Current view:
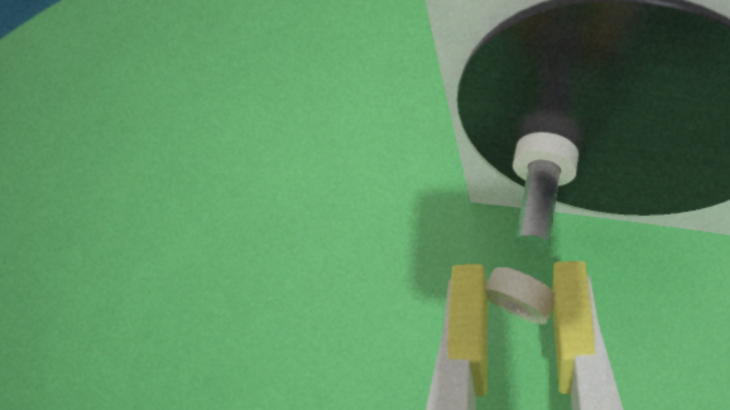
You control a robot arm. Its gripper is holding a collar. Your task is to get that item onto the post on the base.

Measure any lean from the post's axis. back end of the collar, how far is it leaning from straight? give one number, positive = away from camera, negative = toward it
+4°

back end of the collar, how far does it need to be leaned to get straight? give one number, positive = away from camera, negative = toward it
-4°

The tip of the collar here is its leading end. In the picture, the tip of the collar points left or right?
right

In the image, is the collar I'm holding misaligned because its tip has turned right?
Yes

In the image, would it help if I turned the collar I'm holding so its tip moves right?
No
